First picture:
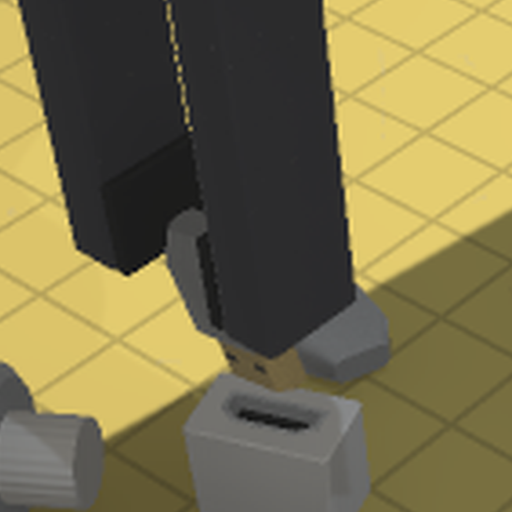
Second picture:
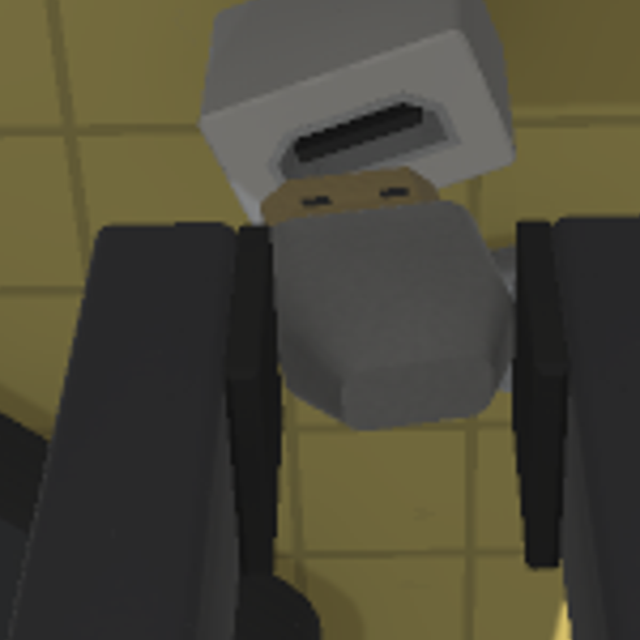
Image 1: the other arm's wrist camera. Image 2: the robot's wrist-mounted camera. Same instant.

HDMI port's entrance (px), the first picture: (272, 414)
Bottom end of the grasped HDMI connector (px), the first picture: (265, 375)
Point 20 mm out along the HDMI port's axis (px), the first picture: (255, 312)
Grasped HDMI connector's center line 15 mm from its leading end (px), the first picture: (231, 296)
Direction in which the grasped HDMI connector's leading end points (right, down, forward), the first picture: [0.20, 0.68, 0.71]
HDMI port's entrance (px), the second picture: (358, 143)
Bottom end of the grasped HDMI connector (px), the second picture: (347, 196)
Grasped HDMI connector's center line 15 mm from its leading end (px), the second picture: (382, 293)
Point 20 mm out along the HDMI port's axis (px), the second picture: (357, 291)
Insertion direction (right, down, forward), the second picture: [-0.01, -0.55, 0.84]
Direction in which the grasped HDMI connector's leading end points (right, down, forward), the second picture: [-0.19, -0.43, 0.88]
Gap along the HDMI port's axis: 8.8 mm
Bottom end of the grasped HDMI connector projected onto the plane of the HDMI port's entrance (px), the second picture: (348, 136)
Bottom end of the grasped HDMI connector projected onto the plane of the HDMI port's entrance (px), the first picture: (272, 419)
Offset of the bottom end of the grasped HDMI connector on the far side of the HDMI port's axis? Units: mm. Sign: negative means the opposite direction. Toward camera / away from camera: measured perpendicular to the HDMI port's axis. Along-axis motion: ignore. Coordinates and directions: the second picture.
-0.7
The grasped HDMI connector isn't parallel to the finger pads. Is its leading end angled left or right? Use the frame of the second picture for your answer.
Left
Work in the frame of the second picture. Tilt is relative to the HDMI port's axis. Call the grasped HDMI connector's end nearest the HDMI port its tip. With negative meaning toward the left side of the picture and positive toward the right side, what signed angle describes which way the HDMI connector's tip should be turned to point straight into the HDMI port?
+10°
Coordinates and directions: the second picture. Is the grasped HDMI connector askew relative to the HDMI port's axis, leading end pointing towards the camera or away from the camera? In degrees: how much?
7° away
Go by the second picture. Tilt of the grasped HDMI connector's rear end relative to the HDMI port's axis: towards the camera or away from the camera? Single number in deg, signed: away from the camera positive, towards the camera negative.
-7
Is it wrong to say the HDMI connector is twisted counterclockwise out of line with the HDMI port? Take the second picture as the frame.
Yes
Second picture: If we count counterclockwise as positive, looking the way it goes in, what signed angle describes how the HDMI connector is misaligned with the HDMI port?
-21°
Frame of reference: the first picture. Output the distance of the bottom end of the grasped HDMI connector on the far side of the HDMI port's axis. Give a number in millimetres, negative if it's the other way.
-1.1
